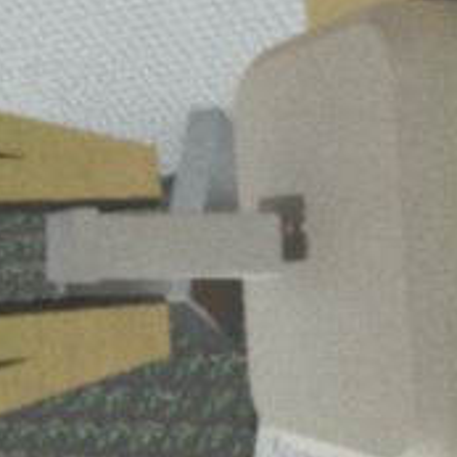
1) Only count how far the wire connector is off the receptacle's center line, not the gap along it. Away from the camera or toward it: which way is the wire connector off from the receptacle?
toward
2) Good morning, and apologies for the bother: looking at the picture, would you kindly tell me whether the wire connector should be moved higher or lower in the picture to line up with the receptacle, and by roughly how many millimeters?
Higher, by 1.4 mm
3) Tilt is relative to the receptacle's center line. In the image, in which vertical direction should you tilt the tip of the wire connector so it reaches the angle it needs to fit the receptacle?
Up
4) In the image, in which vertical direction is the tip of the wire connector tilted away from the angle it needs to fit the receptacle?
Down
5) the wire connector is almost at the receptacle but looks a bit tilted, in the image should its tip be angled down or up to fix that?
its tip should be angled up.
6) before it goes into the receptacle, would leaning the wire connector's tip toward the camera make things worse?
yes
